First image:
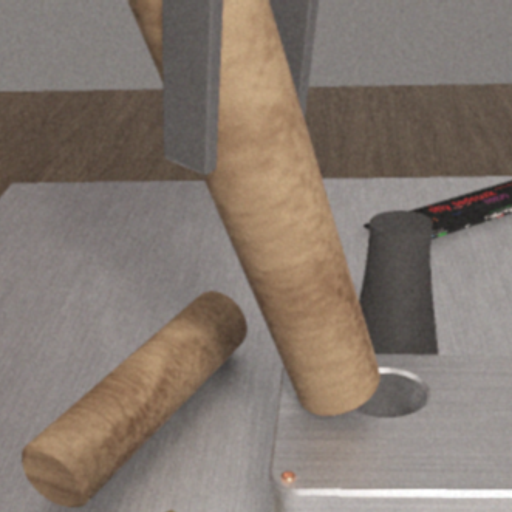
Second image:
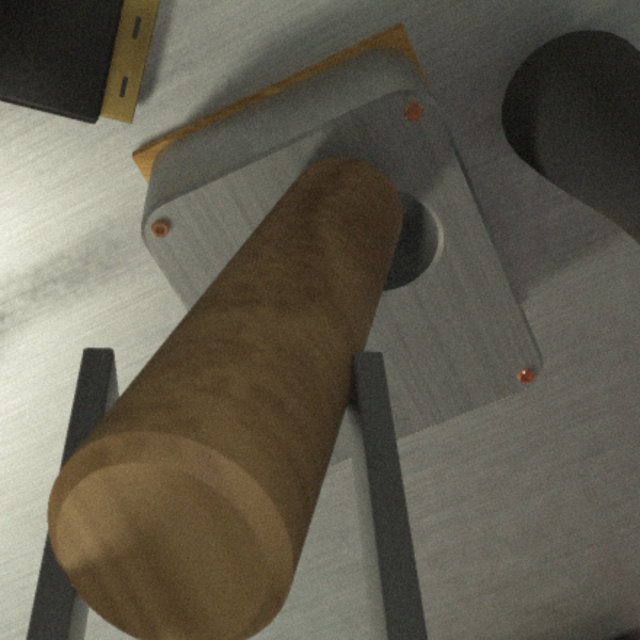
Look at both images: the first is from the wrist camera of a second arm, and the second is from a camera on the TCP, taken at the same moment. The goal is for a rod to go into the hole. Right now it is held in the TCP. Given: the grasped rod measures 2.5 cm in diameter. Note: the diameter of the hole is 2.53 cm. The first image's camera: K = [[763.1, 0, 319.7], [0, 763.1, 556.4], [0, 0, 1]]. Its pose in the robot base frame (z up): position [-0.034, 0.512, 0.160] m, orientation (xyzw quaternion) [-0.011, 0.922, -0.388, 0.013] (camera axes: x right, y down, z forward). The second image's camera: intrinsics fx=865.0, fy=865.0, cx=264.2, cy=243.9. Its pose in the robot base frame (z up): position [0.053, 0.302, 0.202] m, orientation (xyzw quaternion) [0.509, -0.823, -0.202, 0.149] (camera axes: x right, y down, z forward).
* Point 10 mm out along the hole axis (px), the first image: (386, 362)
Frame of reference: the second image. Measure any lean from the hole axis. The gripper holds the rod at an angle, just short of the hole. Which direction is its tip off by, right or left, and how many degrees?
Right, 12.5 degrees
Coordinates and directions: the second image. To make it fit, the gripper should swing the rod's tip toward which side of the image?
Left
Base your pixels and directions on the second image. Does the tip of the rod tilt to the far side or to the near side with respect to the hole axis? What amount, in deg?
Far side, 14.0 degrees
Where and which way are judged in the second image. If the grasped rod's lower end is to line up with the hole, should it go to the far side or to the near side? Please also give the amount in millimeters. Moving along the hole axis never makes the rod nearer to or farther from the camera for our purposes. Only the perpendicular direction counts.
Far side, 12.7 mm
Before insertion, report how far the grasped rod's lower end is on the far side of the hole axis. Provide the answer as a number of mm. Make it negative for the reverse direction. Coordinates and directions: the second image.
-12.7
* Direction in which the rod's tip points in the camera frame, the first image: [0.28, 0.55, 0.78]
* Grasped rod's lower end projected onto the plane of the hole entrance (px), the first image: (340, 399)
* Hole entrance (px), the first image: (385, 391)
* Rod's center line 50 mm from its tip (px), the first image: (285, 238)
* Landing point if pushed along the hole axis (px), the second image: (342, 204)
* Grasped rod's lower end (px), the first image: (340, 388)
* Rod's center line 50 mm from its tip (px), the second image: (296, 302)
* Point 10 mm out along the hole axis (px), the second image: (390, 268)
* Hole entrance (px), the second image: (383, 245)
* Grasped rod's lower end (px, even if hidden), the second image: (344, 211)
